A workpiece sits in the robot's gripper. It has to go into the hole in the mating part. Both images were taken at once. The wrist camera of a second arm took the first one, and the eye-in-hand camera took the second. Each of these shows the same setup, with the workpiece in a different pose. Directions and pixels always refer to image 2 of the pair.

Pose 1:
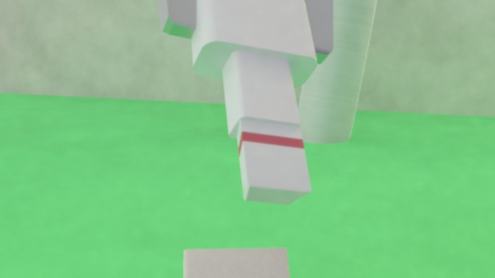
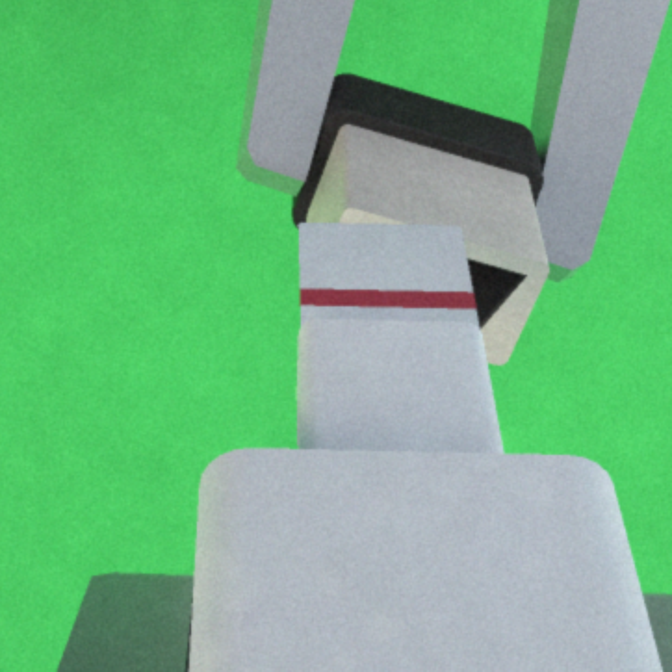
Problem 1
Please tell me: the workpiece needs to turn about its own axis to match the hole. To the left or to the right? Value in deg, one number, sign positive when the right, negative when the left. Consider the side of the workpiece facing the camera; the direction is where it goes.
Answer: +16
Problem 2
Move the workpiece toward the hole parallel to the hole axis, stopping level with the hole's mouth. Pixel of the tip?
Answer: (373, 194)
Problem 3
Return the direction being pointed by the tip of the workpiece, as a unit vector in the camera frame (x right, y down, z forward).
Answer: [0.02, -0.49, 0.87]

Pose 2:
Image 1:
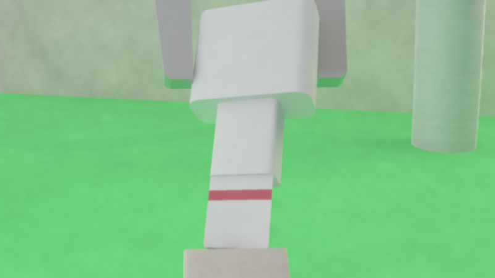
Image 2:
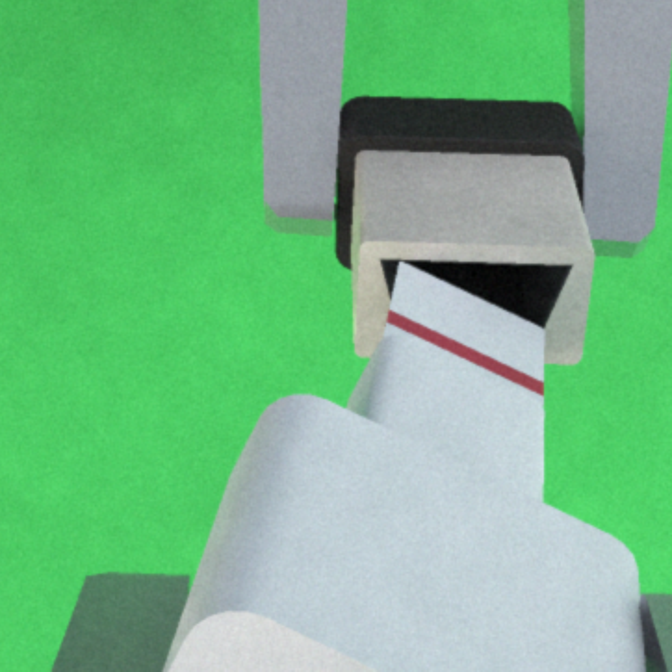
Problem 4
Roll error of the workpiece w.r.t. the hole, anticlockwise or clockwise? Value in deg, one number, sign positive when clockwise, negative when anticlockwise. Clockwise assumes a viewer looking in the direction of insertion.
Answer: +22
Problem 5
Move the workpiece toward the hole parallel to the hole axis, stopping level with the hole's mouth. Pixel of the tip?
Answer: (454, 311)
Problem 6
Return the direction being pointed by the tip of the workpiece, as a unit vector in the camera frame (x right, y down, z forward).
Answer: [0.18, -0.33, 0.93]

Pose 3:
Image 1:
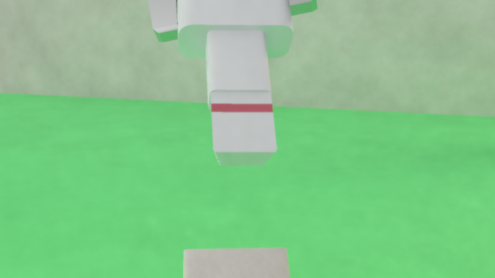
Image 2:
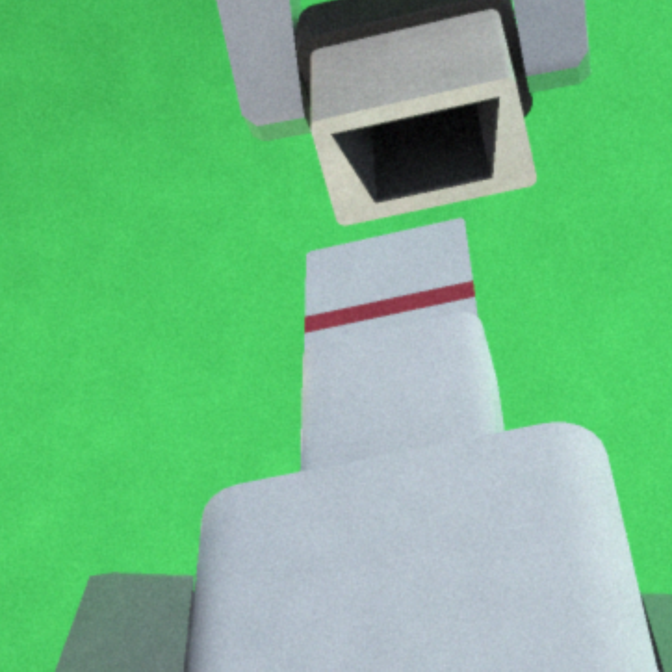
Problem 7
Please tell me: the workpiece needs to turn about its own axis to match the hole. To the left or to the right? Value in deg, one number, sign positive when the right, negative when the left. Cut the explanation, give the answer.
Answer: +1
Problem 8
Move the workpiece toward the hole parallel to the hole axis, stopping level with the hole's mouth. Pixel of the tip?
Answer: (384, 143)
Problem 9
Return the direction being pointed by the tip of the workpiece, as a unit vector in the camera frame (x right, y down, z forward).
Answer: [0.05, -0.46, 0.88]

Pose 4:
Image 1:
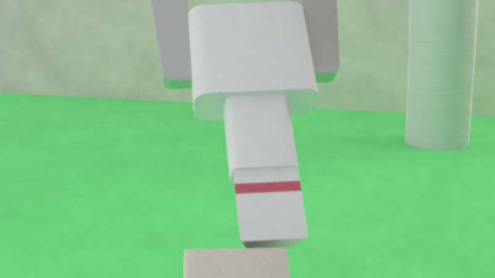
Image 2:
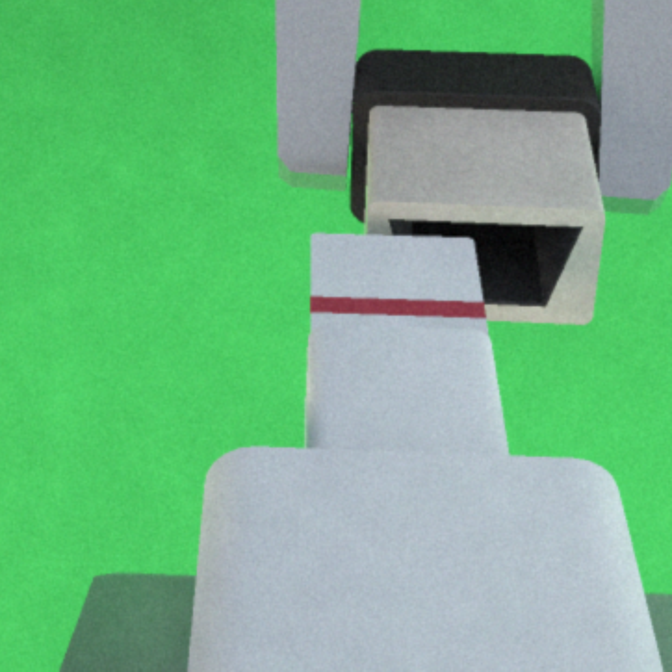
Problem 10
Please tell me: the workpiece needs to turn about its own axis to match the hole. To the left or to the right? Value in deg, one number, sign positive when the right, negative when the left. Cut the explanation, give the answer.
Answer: -1
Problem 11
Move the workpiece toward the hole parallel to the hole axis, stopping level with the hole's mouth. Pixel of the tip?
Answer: (389, 248)
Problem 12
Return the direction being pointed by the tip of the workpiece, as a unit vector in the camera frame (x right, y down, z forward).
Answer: [0.04, -0.46, 0.89]
